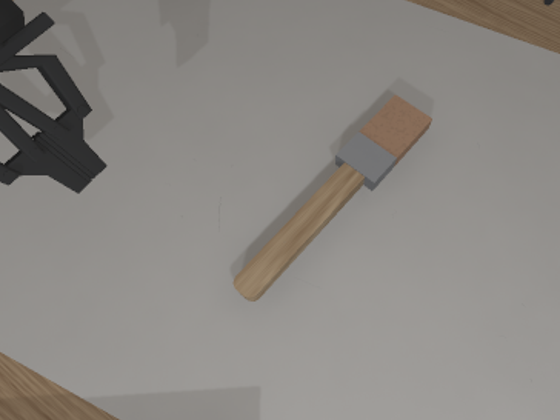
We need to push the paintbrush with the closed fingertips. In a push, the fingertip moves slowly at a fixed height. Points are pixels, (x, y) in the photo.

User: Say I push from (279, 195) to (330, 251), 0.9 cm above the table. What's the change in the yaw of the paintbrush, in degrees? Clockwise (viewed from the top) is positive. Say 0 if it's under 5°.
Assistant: -23
